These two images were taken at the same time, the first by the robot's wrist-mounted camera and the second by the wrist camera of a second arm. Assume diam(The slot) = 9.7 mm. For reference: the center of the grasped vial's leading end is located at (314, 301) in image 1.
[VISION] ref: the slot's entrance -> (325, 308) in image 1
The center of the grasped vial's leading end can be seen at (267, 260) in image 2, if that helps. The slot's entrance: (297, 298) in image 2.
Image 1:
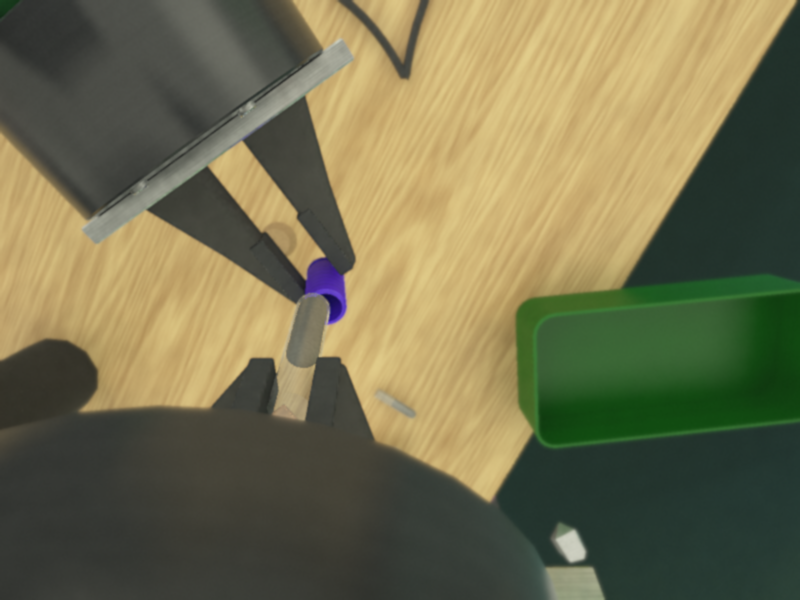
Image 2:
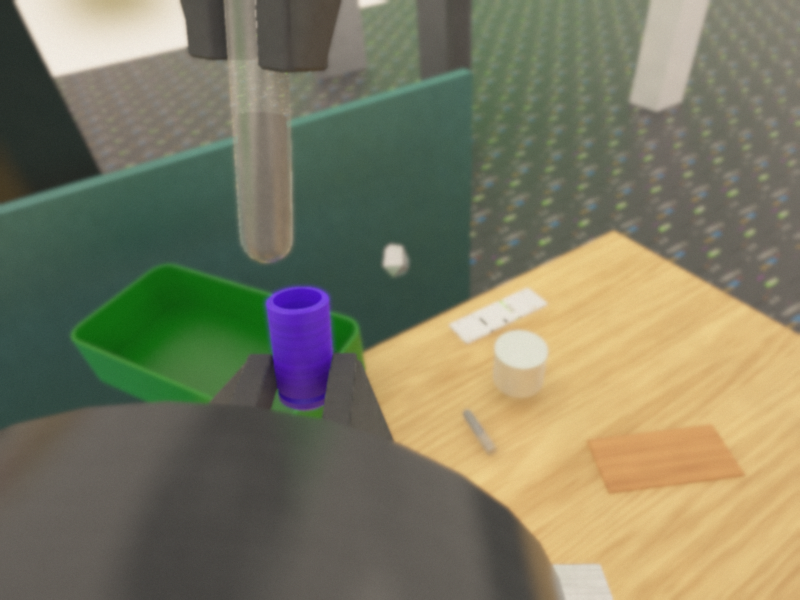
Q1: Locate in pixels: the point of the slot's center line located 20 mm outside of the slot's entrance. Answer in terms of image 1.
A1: (326, 346)
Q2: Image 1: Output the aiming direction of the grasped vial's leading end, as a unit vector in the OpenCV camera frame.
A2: [-0.03, -0.50, 0.87]
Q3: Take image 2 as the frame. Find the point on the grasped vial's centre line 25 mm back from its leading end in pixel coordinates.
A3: (261, 109)
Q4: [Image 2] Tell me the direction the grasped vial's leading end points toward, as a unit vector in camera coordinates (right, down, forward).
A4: [-0.08, 0.87, 0.48]
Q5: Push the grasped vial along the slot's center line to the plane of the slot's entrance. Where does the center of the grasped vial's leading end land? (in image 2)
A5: (274, 319)
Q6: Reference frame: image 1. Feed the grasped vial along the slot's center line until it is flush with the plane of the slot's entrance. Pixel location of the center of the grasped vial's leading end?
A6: (315, 281)
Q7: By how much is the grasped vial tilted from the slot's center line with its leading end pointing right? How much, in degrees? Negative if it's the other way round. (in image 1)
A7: 6
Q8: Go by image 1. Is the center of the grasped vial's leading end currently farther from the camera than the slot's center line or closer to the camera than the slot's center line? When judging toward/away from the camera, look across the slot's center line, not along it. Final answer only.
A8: closer
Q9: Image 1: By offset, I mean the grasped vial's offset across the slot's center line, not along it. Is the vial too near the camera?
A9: Yes
